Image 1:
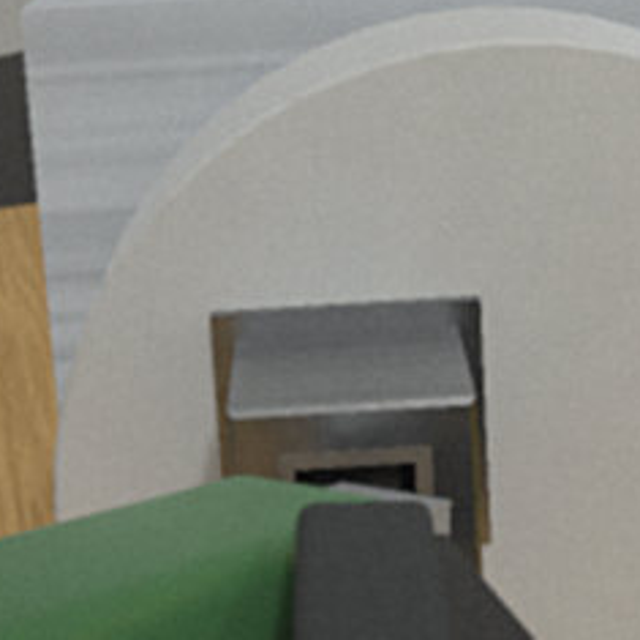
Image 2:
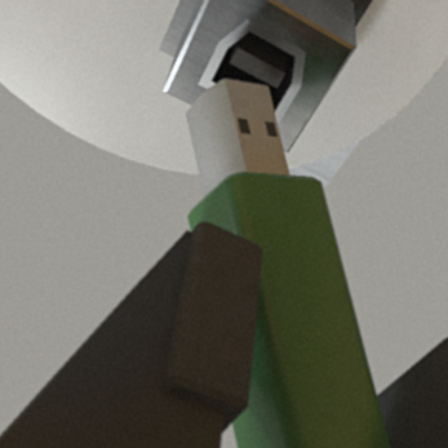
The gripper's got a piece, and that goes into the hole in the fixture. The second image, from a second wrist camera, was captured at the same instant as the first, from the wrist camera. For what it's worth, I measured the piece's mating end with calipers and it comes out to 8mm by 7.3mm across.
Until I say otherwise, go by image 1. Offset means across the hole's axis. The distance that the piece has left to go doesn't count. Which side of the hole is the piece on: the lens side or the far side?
the lens side
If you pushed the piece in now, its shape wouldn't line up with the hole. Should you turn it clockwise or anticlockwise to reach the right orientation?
Turn it anticlockwise.
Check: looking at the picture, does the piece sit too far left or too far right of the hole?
Too far right
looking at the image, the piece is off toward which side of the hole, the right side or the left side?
the right side
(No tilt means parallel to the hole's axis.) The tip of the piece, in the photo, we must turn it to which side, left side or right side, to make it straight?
left
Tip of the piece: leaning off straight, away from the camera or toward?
Away
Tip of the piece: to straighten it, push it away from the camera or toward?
Toward
